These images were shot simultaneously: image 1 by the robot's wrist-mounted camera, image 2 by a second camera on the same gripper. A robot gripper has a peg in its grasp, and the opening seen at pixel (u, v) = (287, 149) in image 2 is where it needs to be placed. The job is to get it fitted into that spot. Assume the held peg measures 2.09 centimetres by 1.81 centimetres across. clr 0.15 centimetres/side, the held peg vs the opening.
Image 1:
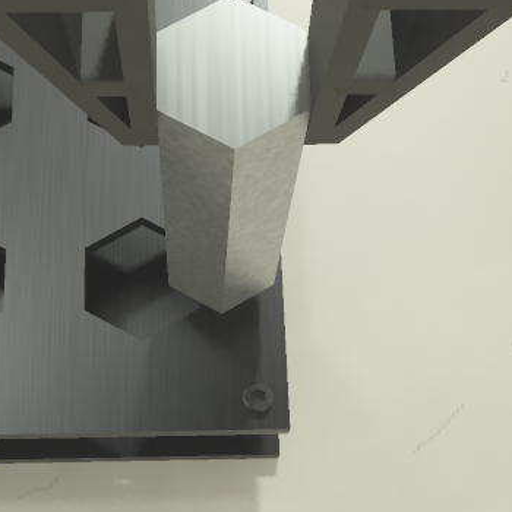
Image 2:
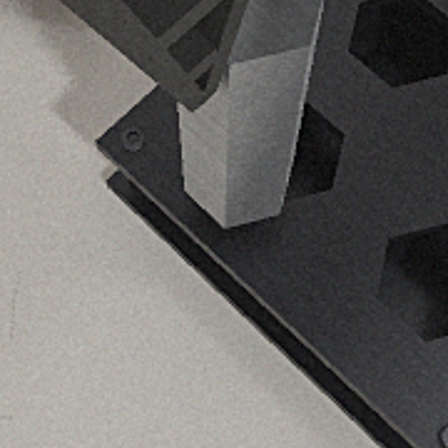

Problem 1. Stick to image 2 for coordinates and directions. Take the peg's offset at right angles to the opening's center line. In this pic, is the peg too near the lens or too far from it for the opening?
Too near
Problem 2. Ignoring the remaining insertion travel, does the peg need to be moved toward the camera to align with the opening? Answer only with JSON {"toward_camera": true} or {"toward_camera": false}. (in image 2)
{"toward_camera": false}
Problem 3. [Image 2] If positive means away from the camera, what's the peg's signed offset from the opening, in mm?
-11.4 mm
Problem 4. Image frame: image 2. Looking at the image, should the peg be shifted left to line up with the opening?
No
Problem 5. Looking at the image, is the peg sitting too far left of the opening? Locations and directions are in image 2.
Yes
